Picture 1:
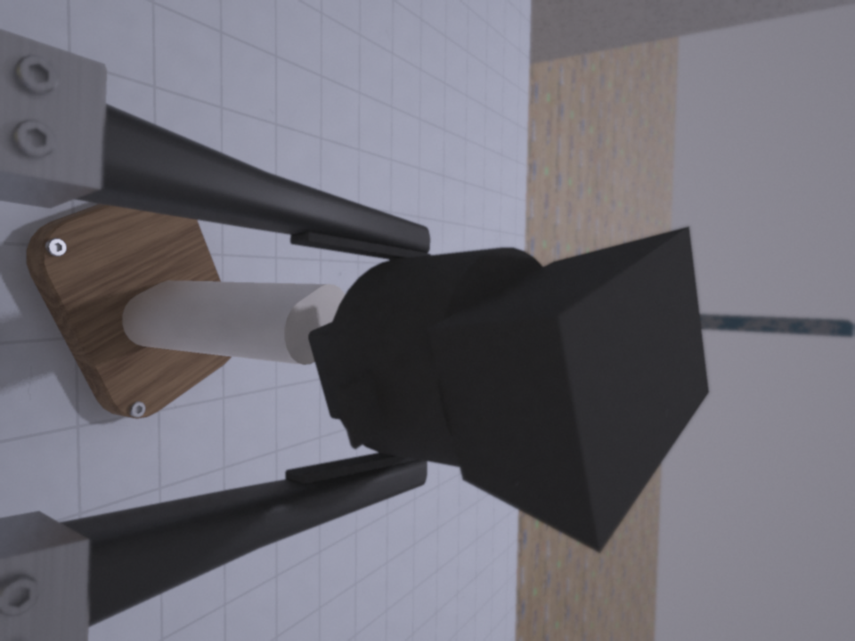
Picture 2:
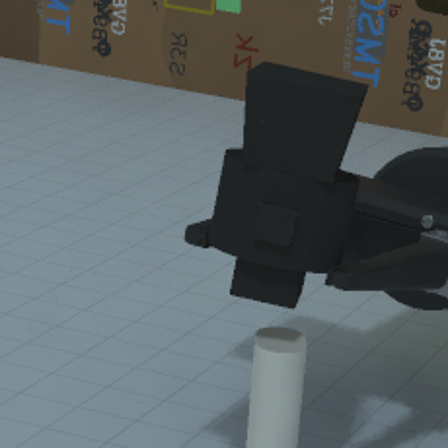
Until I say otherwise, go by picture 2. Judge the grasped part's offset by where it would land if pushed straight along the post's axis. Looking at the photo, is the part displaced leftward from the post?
Yes
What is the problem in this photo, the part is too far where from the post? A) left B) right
A
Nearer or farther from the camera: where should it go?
nearer
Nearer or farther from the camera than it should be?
farther
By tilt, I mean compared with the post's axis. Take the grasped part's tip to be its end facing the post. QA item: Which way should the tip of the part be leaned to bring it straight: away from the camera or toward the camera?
The tip should be leaned 7° away from the camera.
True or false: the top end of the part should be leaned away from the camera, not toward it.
False
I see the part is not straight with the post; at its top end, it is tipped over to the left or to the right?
It is tipped to the right.
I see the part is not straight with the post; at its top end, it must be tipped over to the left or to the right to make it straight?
It must be tipped to the left.
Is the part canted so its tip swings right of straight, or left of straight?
Left
